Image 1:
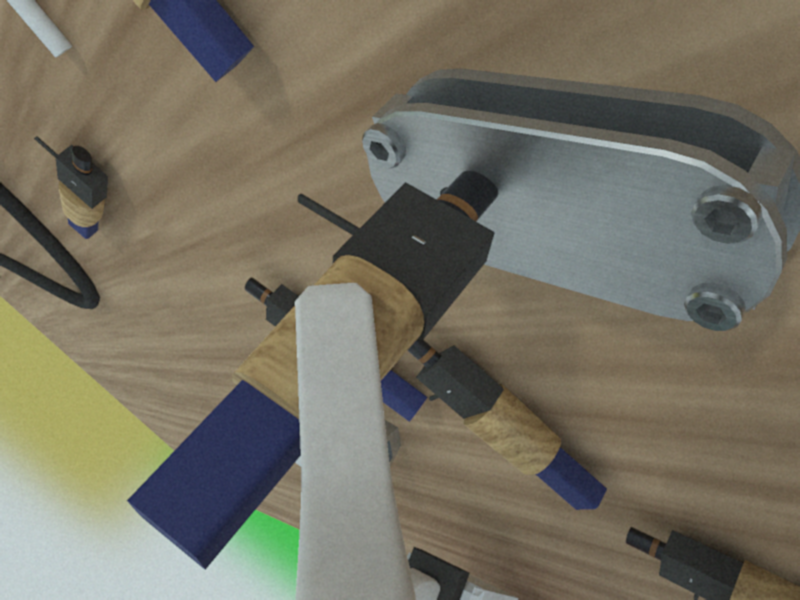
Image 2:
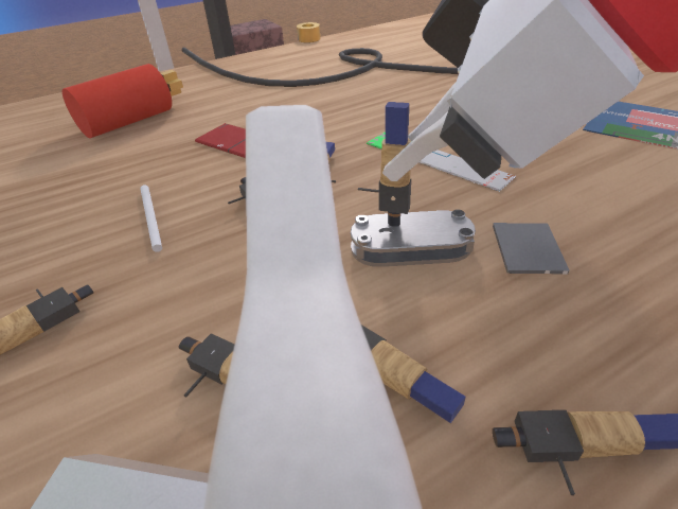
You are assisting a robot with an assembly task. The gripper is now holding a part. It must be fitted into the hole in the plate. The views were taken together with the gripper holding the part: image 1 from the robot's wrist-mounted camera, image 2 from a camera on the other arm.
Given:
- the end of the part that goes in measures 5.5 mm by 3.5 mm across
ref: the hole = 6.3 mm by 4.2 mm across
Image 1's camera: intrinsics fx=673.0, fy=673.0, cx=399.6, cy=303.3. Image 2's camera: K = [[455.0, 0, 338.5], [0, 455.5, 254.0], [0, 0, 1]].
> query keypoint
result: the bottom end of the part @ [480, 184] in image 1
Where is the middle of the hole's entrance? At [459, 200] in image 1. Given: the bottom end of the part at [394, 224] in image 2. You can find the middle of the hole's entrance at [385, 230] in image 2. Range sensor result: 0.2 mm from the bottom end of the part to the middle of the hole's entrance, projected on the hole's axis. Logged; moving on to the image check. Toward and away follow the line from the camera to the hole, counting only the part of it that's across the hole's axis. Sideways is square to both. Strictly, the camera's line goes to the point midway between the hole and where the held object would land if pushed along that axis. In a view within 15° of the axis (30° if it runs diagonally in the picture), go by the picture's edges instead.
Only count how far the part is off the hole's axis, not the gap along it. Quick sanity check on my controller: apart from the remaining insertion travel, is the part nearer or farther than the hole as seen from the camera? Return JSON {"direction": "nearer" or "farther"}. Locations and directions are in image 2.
{"direction": "farther"}
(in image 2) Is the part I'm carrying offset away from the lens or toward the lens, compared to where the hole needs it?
It's offset away from the lens.
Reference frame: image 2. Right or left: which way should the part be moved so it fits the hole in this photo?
left
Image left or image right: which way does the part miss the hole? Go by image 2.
Image right
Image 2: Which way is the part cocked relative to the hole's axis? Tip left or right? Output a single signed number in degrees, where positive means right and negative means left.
0
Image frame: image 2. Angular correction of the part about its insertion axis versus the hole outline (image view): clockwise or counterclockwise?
counterclockwise
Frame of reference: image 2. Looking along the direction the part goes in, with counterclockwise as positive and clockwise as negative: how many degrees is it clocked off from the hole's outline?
-20°
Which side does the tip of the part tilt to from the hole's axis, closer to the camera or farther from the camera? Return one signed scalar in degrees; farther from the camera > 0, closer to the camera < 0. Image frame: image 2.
-3
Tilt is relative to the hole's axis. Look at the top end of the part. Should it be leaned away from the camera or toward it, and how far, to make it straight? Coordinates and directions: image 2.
Toward the camera, 3 degrees
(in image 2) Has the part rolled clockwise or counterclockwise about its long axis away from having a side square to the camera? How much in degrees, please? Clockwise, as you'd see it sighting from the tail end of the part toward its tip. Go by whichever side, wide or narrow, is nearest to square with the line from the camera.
Hard to tell from this view: probably between 25° clockwise and 6° counterclockwise. I'd look again from closer, or from another side.
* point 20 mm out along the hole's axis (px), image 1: [371, 306]
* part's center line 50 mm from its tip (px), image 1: [185, 514]
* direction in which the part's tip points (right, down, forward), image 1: [0.57, -0.66, 0.49]
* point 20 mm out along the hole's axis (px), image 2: [386, 190]
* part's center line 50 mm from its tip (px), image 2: [397, 110]
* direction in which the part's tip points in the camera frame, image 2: [0.05, 0.79, 0.61]
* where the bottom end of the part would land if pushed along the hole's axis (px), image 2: [394, 224]
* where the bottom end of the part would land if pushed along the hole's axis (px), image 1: [481, 182]
